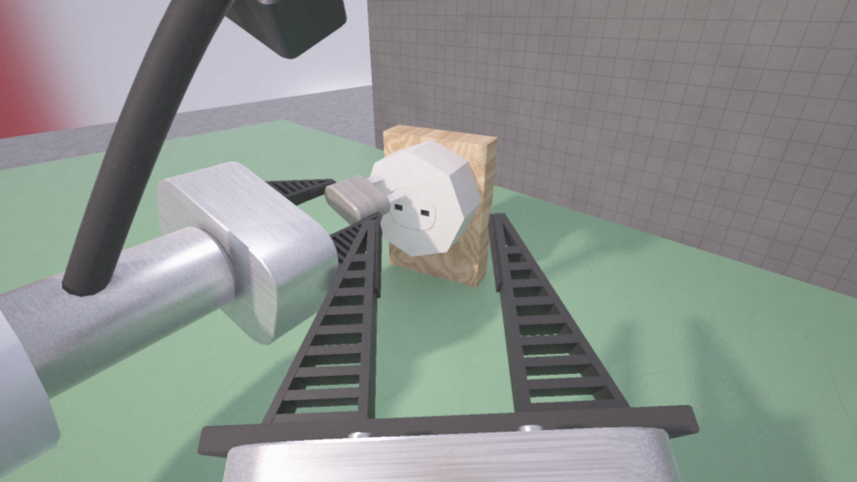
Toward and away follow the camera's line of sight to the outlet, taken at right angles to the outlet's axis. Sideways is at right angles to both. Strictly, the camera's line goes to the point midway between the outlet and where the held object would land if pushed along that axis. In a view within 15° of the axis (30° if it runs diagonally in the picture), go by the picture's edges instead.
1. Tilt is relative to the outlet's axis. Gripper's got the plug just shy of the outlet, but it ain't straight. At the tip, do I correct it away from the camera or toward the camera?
Away

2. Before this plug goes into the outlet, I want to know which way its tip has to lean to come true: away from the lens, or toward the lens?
Away from the lens

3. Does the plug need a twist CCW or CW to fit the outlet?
It needs a 19.7° twist CCW.

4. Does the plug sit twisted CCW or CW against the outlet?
It sits twisted 19.7° CW.

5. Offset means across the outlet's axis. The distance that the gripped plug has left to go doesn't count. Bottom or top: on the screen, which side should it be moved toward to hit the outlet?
bottom

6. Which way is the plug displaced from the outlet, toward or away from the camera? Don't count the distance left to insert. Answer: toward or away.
away

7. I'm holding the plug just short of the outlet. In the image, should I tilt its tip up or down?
Up

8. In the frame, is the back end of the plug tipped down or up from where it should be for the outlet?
up
